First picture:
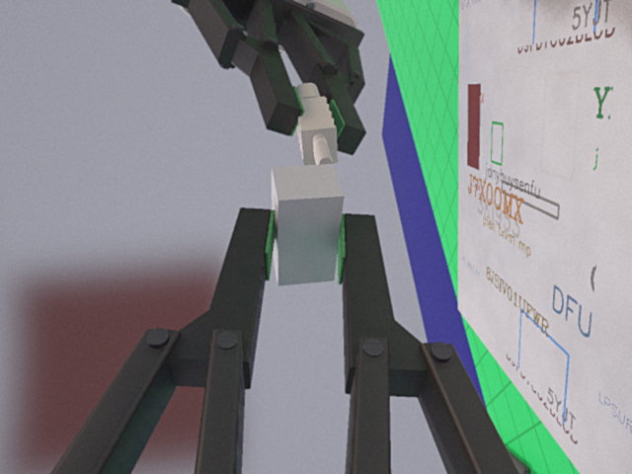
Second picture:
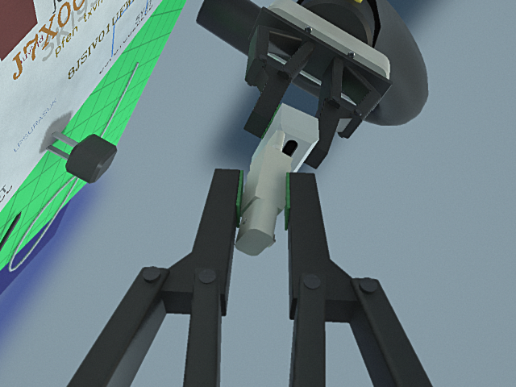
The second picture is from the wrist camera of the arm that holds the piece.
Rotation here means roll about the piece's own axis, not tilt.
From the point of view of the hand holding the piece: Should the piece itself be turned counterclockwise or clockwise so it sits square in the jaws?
counterclockwise
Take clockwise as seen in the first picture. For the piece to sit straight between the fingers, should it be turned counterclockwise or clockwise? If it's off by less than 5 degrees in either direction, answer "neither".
clockwise
